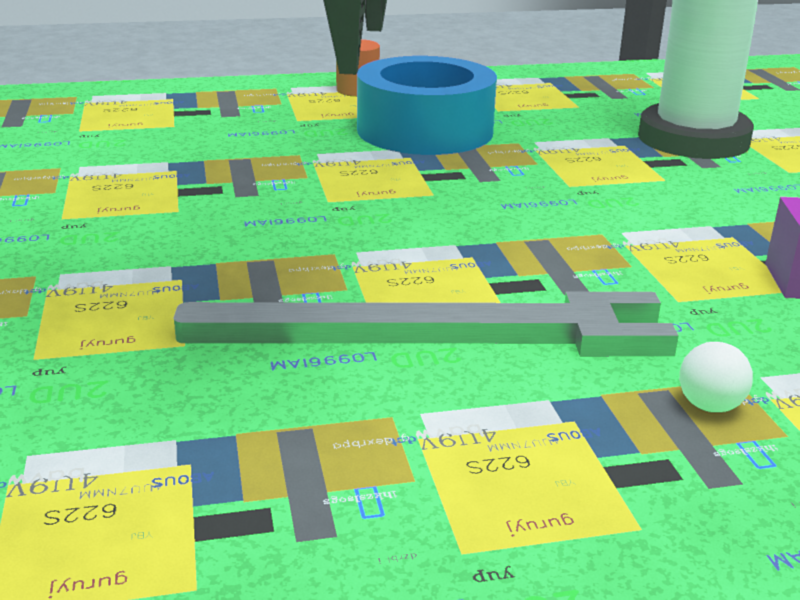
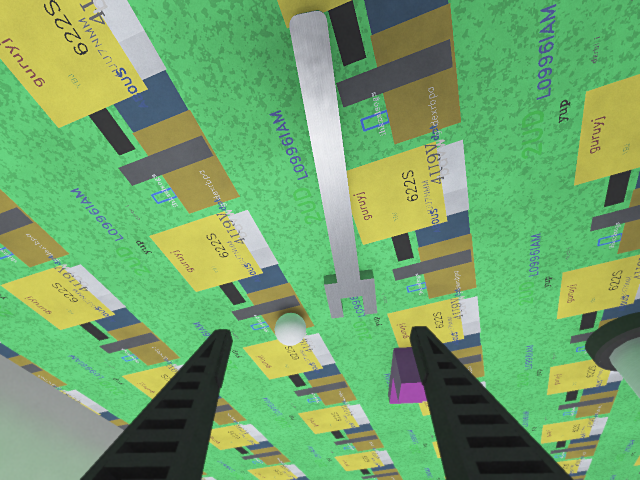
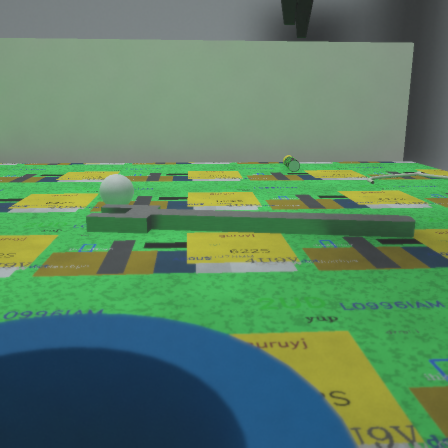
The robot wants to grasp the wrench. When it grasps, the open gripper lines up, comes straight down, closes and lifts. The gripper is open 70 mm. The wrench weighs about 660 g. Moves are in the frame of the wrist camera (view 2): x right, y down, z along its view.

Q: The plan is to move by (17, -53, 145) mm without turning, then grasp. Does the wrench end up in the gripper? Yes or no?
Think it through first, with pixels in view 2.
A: Open fingertips: (299, 221) and (382, 220)
Their height above the table: 8 mm
Way in: clear.
The fingers overlap it by 5 mm from their tips.
Width at the pads: 22 mm
Once gripped, the pads press on it about 10° from head-on.
Weight: about 660 g
Center of mass: (339, 218), 2 mm horizontally from the middle of where it's gripped
The pads can hold that.
Answer: Yes
